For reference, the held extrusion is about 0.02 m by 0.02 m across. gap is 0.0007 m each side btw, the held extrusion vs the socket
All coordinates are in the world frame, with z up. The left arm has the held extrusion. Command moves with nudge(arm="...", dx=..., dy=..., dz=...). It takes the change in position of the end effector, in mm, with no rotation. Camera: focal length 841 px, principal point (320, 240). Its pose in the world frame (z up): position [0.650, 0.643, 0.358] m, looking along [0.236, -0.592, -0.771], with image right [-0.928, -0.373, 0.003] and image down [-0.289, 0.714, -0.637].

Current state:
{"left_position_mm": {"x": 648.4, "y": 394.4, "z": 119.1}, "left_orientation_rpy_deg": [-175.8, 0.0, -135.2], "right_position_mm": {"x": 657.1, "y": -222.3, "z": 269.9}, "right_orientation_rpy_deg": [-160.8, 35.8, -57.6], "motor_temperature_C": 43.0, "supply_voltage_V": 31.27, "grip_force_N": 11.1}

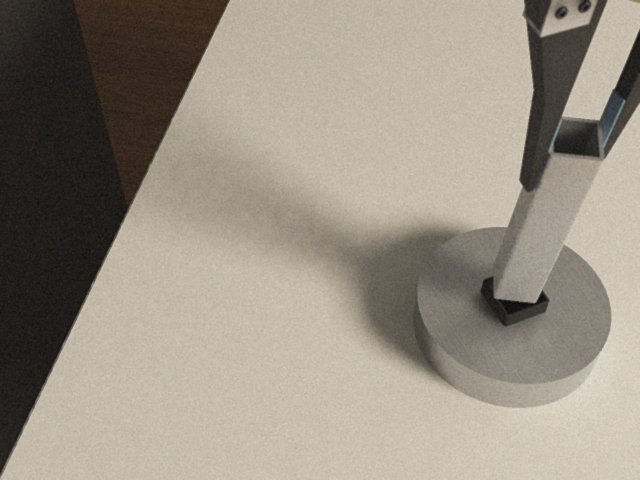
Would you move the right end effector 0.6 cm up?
nudge(arm="right", dx=0.0, dy=0.0, dz=6.0)
